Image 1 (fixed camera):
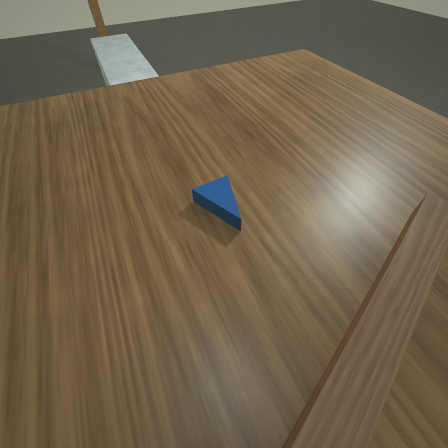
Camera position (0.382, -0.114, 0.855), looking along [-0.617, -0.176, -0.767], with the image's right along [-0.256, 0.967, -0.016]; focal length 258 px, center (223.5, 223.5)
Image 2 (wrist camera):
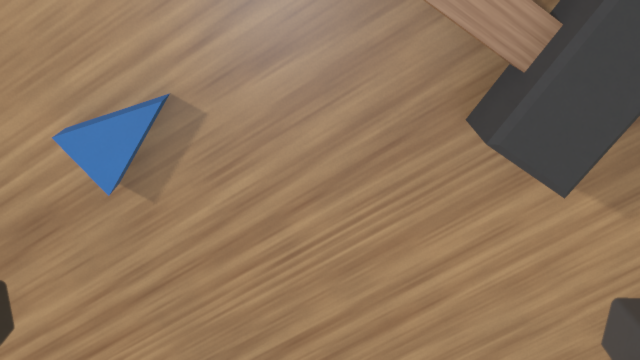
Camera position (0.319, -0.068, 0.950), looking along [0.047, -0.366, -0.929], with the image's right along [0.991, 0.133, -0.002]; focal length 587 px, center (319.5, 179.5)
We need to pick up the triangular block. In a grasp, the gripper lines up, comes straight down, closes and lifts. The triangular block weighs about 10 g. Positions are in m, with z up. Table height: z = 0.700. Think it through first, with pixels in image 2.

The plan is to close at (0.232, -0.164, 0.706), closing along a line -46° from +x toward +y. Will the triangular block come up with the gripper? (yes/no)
Open fingertips: (3, 50) and (180, 239)
Their height above the table: 0.006 m
Way in: clear.
The fingers overlap it by 0.008 m from their tips.
Width at the pads: 0.031 m
Once gripped, the pads press on it about 20° from head-on.
Weight: about 10 g
Center of mass: (112, 140), 0.009 m horizontally from the middle of where it's gripped
The pads can hold that.
Answer: yes
